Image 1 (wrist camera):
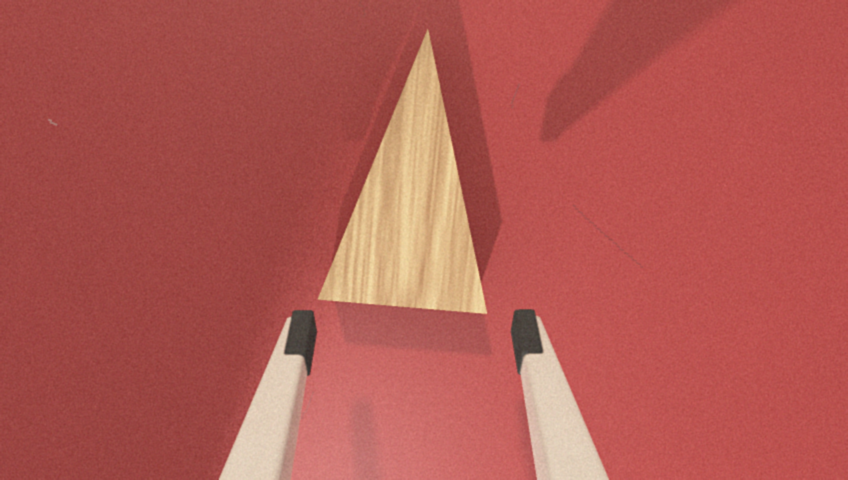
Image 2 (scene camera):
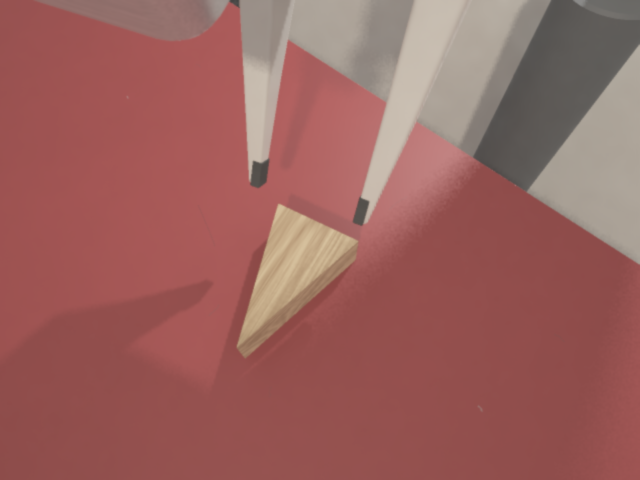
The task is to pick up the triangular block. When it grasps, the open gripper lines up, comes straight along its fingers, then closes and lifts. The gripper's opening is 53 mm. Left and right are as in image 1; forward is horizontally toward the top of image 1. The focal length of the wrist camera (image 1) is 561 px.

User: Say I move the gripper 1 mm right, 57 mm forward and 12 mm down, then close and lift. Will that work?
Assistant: No.

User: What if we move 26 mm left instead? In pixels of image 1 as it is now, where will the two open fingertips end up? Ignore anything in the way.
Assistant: (219, 321) and (416, 320)

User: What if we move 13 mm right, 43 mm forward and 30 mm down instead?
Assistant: (368, 155) and (540, 155)
